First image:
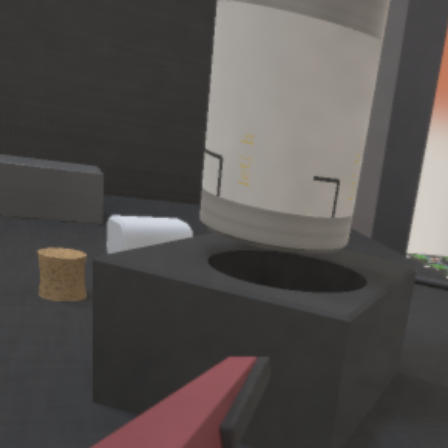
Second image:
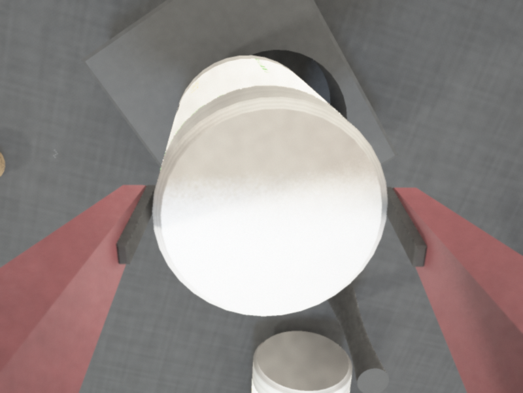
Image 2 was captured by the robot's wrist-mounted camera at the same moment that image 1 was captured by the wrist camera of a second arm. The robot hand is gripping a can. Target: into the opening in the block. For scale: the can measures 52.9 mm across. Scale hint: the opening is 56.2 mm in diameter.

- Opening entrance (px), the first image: (289, 269)
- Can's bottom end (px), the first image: (275, 234)
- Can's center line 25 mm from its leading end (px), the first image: (284, 163)
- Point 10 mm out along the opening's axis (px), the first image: (292, 242)
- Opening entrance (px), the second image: (276, 123)
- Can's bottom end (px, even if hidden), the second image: (246, 127)
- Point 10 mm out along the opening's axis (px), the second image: (278, 129)
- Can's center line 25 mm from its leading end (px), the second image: (251, 145)
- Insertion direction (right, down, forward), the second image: [-0.06, -0.36, 0.93]
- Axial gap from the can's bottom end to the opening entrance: 9.9 mm
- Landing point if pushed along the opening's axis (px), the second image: (246, 121)
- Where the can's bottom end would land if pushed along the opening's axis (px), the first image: (272, 261)
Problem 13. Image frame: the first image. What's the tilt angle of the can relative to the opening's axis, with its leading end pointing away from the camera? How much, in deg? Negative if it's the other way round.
2
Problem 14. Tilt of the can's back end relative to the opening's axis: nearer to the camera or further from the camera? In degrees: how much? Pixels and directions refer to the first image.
Nearer, 2°
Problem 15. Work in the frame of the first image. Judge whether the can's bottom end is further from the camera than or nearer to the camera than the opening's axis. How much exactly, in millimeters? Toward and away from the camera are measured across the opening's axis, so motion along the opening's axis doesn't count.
Further, 10.3 mm
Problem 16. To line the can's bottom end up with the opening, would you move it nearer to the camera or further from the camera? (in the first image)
Nearer
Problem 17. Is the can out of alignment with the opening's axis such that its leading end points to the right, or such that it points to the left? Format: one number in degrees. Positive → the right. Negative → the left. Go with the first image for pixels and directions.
-1
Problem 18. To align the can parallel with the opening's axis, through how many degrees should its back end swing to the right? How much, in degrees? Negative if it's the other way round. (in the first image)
-1
